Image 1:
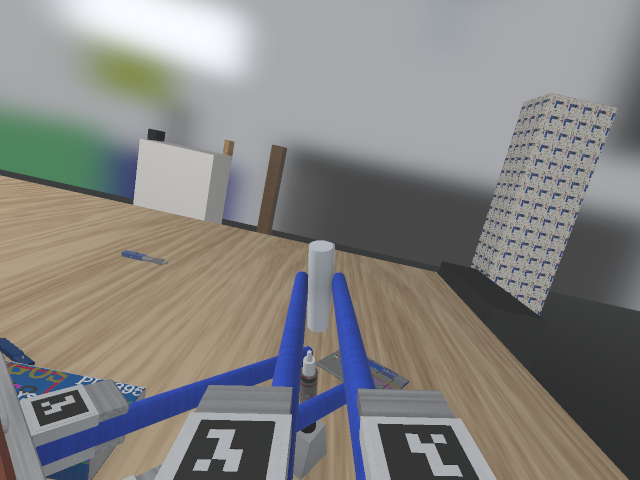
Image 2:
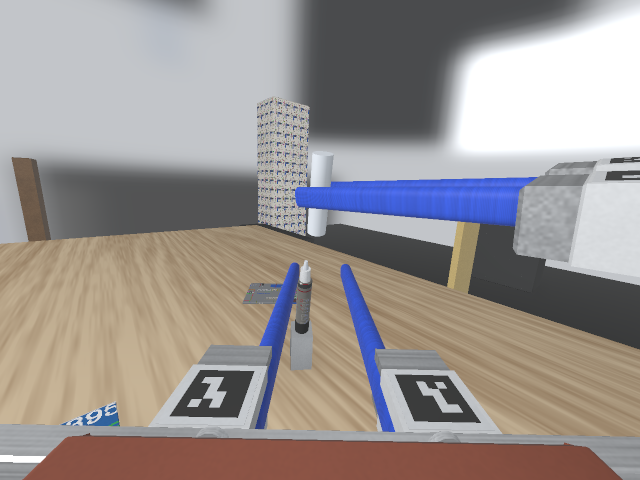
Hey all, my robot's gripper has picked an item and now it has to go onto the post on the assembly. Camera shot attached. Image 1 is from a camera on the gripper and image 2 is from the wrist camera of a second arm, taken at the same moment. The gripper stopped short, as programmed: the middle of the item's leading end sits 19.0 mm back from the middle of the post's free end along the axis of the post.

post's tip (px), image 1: (309, 351)
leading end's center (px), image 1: (318, 325)
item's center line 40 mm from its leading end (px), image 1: (320, 249)
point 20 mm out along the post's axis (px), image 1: (310, 319)
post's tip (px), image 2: (306, 261)
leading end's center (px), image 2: (316, 232)
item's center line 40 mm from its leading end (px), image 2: (322, 157)
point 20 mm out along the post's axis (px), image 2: (308, 230)
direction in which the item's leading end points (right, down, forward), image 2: [-0.08, 0.86, 0.50]
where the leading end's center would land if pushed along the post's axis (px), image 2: (313, 261)
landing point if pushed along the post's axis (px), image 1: (316, 355)
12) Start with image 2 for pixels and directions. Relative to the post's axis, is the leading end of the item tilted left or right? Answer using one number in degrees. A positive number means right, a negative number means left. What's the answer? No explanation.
0
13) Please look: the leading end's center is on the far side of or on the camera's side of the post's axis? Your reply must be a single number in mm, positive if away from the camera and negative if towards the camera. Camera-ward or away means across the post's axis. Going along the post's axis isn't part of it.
0.7
